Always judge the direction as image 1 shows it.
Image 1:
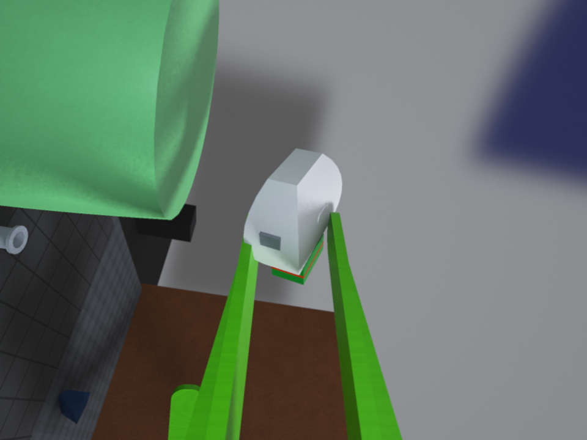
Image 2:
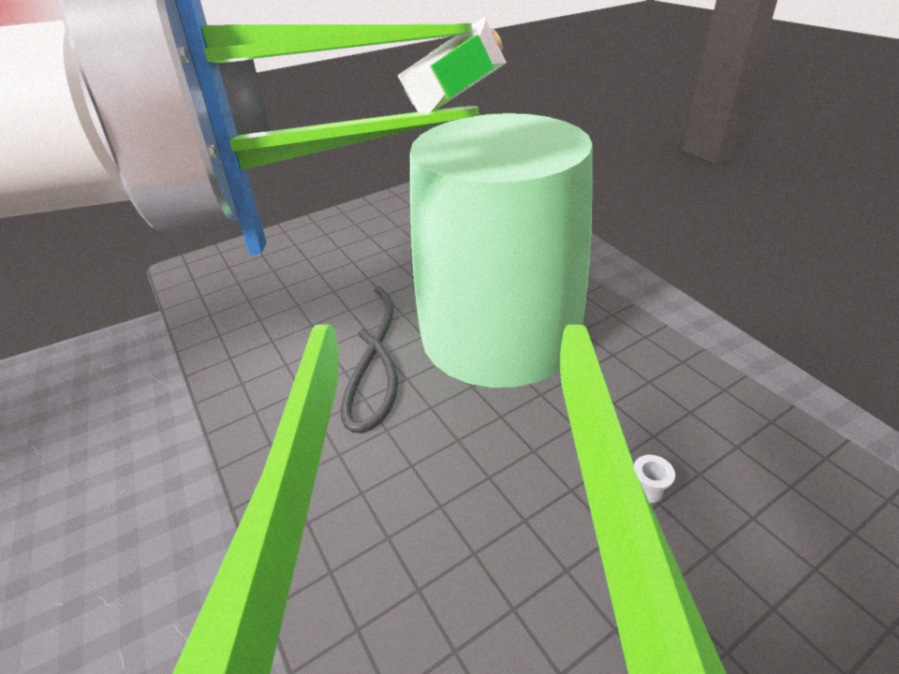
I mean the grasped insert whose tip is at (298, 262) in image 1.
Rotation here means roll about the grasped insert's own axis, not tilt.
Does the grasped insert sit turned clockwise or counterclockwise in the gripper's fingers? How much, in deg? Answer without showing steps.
24 degrees clockwise
